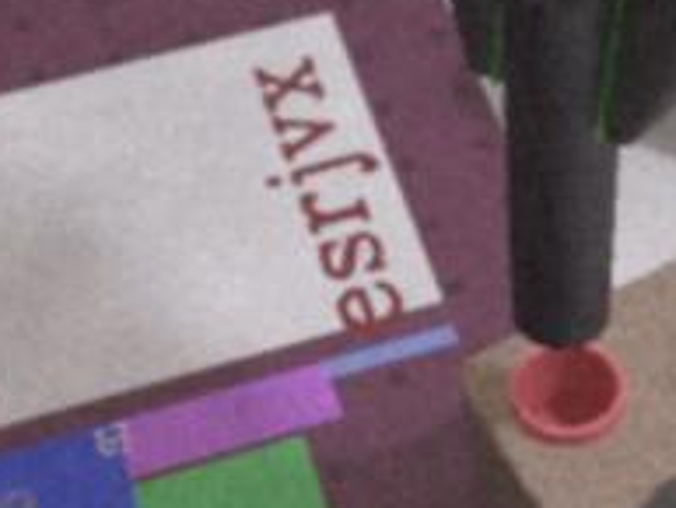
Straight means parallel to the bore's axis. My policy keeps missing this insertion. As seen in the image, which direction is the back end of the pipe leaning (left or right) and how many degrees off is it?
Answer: Right, 2 degrees
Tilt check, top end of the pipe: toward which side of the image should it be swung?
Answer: Left
